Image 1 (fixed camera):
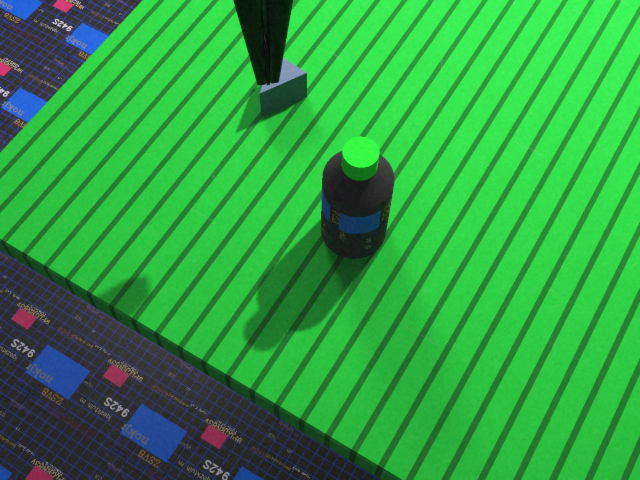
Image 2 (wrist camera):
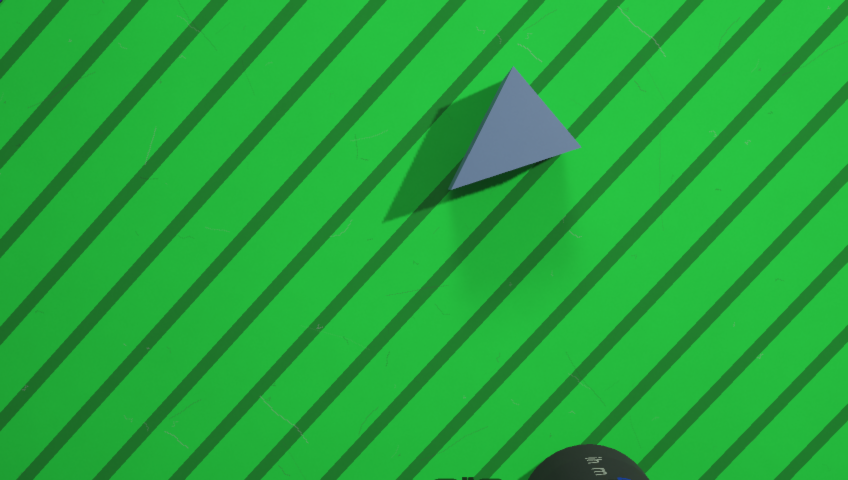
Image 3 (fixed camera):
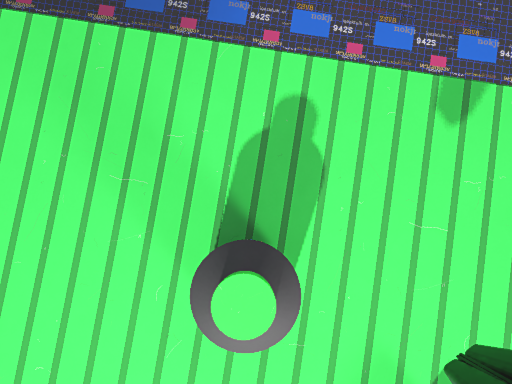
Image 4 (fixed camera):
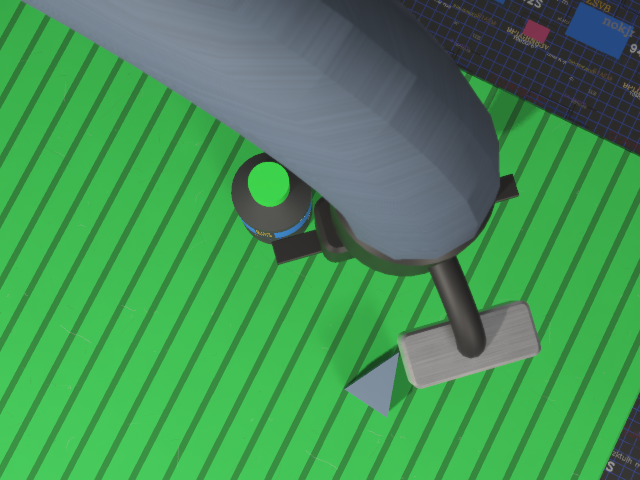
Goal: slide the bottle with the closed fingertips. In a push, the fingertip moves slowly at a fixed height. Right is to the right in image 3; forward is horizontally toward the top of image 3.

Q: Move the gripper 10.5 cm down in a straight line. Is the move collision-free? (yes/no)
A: yes
